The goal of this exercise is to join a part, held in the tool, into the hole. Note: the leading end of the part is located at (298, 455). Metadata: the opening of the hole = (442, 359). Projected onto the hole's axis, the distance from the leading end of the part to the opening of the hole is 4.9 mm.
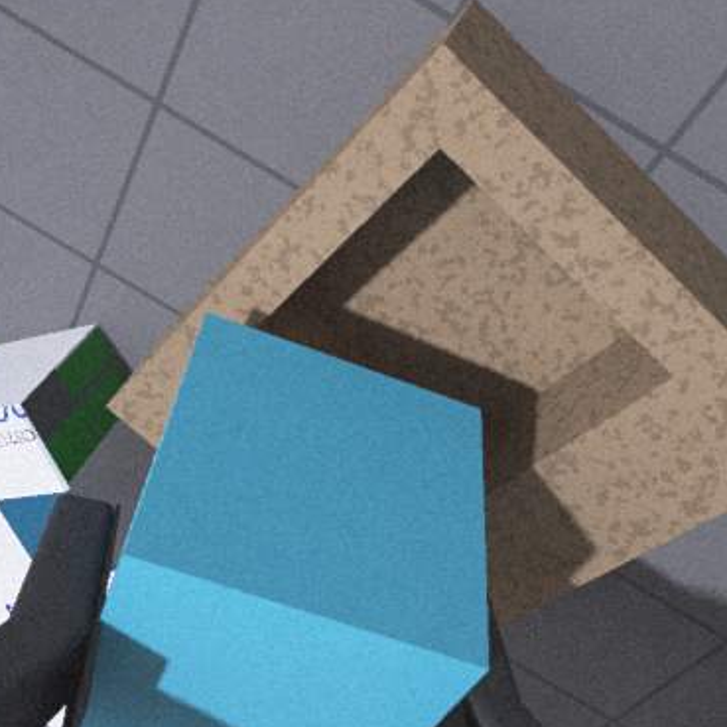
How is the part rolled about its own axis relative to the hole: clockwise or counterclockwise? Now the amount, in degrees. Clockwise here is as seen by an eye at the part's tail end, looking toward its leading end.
19° counterclockwise
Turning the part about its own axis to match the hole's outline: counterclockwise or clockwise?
clockwise
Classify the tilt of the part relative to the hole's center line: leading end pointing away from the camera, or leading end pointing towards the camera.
towards
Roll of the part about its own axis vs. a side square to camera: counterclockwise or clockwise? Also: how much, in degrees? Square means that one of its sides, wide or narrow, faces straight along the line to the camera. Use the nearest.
12° clockwise
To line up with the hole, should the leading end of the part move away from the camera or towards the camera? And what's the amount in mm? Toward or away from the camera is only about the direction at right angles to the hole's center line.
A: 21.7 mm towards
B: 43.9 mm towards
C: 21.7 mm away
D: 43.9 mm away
A
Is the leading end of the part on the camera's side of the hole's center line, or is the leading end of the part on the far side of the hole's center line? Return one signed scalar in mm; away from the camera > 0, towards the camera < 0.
21.7
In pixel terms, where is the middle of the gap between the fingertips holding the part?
(263, 581)
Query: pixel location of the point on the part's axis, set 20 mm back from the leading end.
(278, 564)
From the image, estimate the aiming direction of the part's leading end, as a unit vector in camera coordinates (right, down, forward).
[0.12, -0.65, 0.75]
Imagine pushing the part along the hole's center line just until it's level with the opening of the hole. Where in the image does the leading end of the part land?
(307, 435)
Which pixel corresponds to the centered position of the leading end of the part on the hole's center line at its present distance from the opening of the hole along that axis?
(435, 378)
